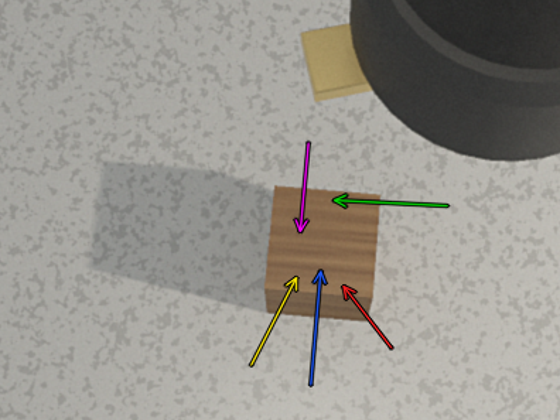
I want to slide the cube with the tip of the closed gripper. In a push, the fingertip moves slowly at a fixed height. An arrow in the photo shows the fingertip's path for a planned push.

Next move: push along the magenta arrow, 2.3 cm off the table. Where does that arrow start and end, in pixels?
From (308, 142) to (300, 231)

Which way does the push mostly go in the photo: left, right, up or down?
down

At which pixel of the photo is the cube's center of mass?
(322, 255)

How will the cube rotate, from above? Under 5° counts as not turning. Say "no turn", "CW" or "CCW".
CCW
